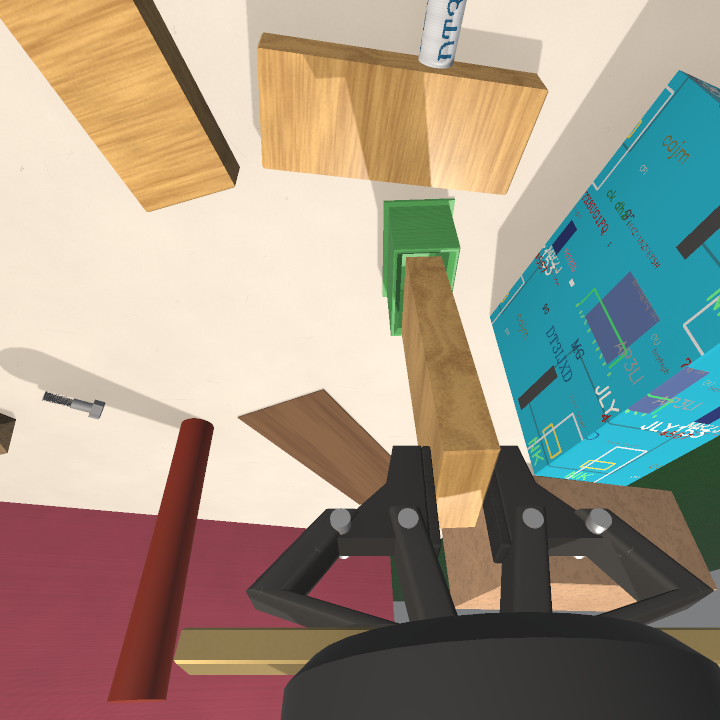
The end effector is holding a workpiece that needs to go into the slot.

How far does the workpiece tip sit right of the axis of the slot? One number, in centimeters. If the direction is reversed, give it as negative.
-0.09

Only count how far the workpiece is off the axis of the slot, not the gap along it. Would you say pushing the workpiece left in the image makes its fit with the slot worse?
Yes

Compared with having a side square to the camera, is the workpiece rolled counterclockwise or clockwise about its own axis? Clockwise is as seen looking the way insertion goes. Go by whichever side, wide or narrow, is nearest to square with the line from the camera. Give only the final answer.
clockwise

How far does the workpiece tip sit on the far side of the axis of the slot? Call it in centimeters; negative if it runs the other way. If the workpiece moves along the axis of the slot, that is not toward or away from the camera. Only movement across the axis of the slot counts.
-0.33

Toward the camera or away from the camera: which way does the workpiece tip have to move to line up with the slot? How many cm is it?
away, 0.33 cm

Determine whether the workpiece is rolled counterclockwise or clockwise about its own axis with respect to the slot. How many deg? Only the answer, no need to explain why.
clockwise, 1 deg

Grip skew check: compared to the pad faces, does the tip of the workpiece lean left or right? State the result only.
left

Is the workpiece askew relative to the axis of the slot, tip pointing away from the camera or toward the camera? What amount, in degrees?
away, 9 deg

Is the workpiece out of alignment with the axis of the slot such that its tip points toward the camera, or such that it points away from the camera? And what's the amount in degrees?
away, 9 deg
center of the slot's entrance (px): [422, 296]
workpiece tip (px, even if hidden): [419, 296]
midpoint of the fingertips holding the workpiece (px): [453, 455]
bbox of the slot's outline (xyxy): [398, 256, 450, 331]
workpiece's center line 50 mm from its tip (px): [440, 390]
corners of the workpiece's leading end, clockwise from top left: [407, 257], [439, 256], [430, 330], [402, 330]
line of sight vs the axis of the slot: 44 deg
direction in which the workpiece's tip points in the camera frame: [-0.04, -0.68, 0.73]
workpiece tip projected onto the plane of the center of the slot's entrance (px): [419, 291]
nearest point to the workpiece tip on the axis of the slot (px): [423, 301]
